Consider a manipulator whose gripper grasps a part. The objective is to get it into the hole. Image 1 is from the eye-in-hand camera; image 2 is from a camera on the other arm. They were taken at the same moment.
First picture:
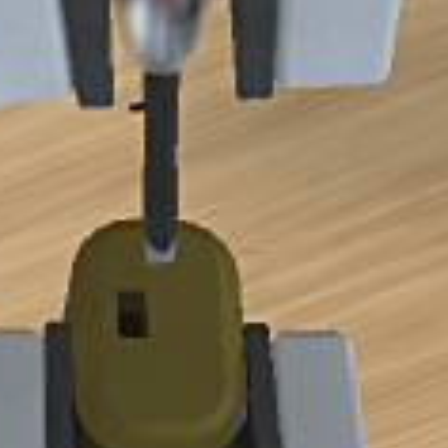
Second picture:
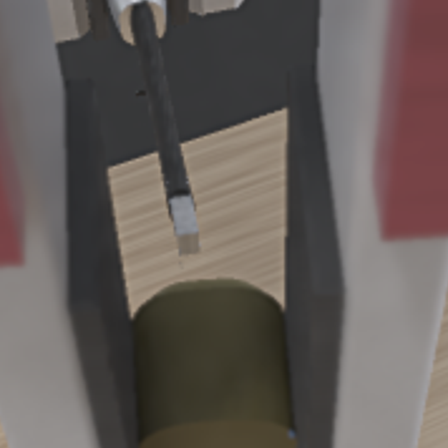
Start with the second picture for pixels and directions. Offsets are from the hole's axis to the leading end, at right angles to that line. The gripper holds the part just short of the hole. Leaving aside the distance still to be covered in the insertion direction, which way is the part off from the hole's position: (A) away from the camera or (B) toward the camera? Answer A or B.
A

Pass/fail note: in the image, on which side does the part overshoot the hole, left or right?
Right

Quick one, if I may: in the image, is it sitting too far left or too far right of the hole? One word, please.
right

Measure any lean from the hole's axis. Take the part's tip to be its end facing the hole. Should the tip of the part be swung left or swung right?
It should be swung left.

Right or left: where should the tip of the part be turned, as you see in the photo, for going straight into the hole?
left
